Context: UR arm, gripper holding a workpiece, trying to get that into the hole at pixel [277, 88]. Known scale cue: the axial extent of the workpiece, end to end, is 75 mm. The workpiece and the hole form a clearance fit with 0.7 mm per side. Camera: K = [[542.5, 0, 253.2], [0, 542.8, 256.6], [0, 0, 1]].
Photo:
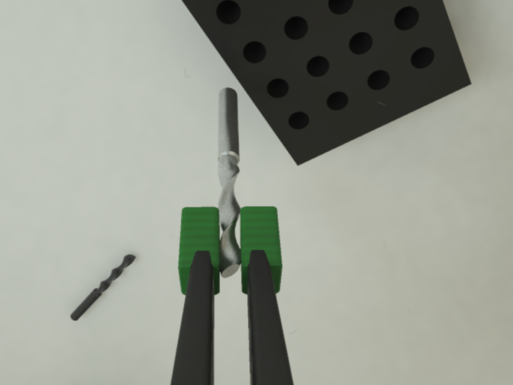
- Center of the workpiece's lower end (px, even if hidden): (227, 94)
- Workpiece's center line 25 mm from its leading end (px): (228, 142)
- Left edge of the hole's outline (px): (266, 88)
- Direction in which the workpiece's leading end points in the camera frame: [-0.04, -0.77, 0.64]
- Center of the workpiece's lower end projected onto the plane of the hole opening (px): (228, 78)
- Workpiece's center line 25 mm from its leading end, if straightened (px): (225, 139)
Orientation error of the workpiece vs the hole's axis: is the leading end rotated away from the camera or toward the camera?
Toward
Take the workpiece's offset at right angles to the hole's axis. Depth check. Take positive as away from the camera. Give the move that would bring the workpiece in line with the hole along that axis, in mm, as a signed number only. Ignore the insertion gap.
+4.3
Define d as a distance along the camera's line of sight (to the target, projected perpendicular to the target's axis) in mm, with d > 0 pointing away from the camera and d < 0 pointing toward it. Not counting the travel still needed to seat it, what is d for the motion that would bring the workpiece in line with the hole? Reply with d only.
4.3
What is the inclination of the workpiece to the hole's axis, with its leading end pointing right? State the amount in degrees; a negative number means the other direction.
-2
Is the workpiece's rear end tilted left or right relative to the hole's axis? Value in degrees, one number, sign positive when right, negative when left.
2
